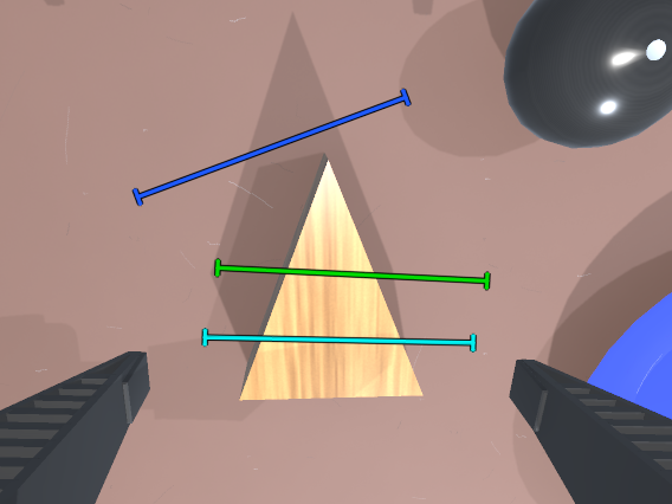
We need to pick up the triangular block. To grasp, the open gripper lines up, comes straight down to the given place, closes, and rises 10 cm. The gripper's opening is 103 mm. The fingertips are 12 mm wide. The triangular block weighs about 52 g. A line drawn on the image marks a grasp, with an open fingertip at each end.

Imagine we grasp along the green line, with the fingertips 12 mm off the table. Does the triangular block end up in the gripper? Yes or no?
Yes
